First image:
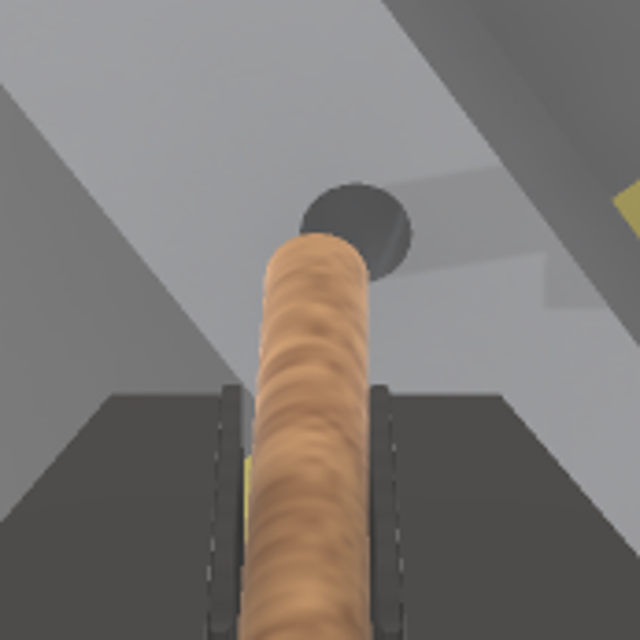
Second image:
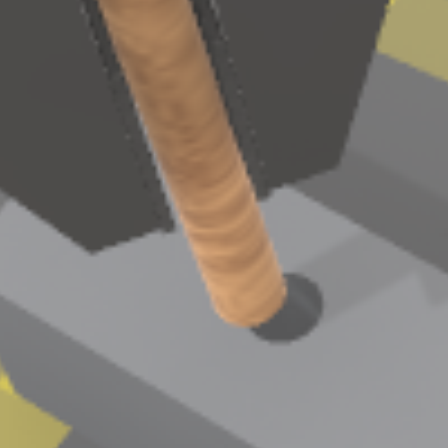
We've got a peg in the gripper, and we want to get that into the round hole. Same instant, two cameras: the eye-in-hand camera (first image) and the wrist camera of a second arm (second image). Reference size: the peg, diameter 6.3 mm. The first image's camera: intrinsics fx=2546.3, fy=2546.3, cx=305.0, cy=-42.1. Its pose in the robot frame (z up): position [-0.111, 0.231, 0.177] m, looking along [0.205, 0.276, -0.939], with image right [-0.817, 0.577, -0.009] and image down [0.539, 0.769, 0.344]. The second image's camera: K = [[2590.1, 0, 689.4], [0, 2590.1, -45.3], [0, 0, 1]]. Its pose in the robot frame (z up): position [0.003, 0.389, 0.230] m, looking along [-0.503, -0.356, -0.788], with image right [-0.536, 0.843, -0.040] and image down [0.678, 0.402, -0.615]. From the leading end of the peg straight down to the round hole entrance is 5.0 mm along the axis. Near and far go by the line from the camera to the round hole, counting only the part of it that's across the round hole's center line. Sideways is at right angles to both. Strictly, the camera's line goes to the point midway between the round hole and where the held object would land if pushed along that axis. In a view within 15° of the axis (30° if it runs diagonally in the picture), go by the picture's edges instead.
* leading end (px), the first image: [316, 279]
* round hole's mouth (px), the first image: [355, 234]
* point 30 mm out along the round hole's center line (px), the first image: [361, 491]
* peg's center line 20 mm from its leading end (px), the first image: [310, 448]
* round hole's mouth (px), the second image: [283, 307]
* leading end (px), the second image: [249, 294]
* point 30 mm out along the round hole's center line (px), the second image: [222, 115]
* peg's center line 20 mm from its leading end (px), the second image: [203, 166]
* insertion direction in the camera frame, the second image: [0.04, 0.62, 0.79]
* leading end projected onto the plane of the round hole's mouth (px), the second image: [259, 323]
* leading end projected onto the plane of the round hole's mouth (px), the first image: [317, 243]

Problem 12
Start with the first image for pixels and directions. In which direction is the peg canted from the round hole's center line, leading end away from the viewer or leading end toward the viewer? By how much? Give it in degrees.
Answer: 0.4° away

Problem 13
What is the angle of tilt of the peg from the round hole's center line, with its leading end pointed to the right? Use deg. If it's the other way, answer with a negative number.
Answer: +0.6

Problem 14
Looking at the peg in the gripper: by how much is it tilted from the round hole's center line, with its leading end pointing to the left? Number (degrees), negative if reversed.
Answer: -0.6

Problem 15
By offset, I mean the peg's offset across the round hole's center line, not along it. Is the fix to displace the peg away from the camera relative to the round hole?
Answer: No

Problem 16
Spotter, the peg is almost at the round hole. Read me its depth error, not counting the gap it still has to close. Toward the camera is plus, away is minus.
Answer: -0.6 mm
